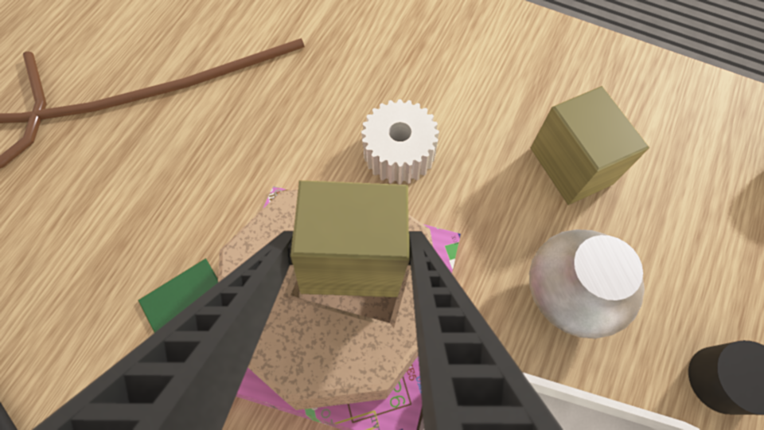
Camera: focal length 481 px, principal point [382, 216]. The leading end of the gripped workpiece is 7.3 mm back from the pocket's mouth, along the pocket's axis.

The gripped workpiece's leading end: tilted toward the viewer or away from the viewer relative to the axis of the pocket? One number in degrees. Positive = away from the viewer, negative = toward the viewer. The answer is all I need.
1
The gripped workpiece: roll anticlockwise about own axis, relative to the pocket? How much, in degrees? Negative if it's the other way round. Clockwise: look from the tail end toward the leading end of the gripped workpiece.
15
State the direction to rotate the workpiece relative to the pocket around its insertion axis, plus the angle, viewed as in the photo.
clockwise, 15°
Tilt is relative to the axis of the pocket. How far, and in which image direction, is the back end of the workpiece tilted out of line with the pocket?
3° to the right
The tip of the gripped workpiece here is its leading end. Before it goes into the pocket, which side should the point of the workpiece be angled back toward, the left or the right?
It should be angled back toward the right.
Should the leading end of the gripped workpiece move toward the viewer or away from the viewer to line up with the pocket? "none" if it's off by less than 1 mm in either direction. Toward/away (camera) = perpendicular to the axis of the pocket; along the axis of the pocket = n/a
none
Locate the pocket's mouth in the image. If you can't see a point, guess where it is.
[351, 270]
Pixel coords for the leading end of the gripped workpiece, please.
[350, 262]
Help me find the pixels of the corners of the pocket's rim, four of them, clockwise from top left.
[316, 224], [410, 249], [389, 321], [289, 293]
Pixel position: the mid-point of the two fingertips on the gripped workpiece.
[352, 239]
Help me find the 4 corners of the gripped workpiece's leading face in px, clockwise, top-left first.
[308, 231], [394, 235], [394, 295], [303, 292]
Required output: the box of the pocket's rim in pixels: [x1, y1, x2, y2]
[289, 224, 410, 321]
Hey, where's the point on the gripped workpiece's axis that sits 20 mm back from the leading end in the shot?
[351, 240]
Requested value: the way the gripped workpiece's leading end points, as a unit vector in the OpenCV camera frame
[-0.07, 0.46, 0.89]
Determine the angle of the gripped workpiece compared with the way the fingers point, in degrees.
45°
